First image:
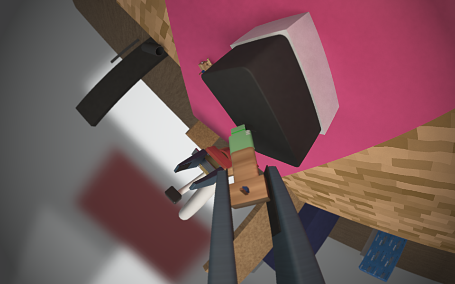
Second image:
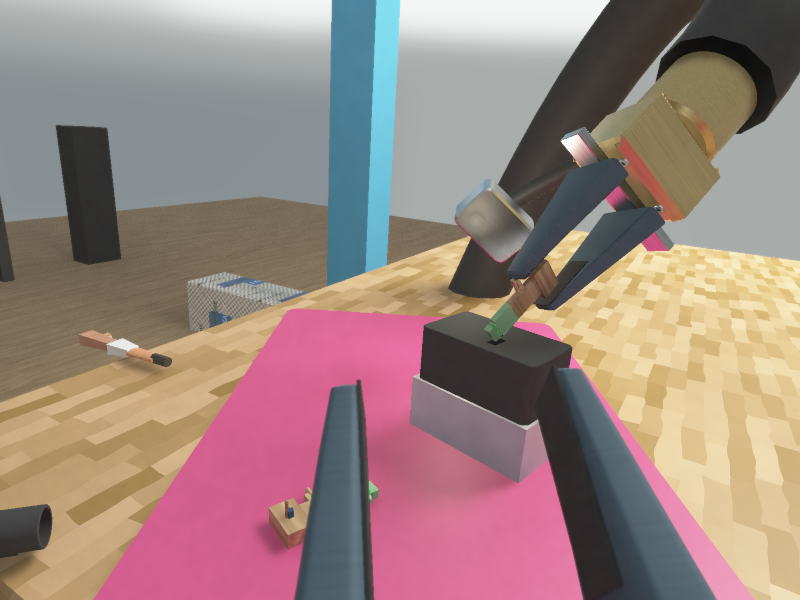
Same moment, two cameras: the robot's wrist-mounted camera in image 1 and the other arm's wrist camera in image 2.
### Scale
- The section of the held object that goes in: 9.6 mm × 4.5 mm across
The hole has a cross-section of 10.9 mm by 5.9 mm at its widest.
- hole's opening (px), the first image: (248, 127)
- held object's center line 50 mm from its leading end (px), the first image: (250, 202)
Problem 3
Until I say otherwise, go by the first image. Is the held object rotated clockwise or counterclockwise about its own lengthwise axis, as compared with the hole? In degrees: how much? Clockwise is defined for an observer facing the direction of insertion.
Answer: Can't tell exactly from this view: probably between 34 degrees clockwise and 1 degree clockwise. I'd look again from closer, or from another side.
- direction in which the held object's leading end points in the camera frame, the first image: [-0.08, -0.79, 0.61]
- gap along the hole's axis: 4.1 mm
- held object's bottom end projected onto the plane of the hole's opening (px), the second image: (489, 342)
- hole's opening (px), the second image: (496, 341)
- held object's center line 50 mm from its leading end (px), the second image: (547, 271)
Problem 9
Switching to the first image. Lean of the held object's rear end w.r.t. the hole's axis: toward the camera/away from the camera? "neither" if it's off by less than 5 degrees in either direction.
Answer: toward
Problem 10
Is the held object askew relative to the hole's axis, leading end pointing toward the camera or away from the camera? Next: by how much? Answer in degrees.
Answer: away, 33 degrees
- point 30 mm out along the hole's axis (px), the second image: (502, 289)
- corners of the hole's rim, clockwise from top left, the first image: (240, 122), (251, 125), (256, 131), (245, 128)
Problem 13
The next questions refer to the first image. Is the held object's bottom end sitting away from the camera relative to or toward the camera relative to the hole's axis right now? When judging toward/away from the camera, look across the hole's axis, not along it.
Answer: away
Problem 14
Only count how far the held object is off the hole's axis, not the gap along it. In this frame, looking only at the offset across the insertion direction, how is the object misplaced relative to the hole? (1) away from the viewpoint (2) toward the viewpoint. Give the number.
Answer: 1
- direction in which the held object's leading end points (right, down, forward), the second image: [-0.68, 0.72, -0.15]
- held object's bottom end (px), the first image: (238, 128)
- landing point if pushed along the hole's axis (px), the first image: (242, 124)
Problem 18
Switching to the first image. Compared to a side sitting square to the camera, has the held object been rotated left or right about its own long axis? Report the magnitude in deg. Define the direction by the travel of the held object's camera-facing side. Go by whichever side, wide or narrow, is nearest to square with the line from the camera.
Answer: Unclear from this view: probably between 27 degrees left and 6 degrees right. A closer look or another angle would help.
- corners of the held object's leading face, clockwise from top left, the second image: (483, 329), (489, 332), (495, 341), (490, 338)
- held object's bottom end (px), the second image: (489, 335)
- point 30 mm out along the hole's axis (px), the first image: (218, 162)
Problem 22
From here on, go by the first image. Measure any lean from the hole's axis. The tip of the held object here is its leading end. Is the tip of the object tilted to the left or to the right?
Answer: The tip is tilted to the left.
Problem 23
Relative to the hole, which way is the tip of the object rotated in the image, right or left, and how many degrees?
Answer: Left, 36 degrees
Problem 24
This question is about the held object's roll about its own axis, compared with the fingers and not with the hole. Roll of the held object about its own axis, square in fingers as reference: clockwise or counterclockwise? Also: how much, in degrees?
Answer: Can't tell exactly from this view: probably between 2 degrees clockwise and 31 degrees counterclockwise. I'd look again from closer, or from another side.
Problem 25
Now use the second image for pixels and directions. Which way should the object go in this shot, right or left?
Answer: It should go right.
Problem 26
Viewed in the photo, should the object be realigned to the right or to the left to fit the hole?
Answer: Right
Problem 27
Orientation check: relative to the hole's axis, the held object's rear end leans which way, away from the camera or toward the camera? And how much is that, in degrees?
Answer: away, 36 degrees
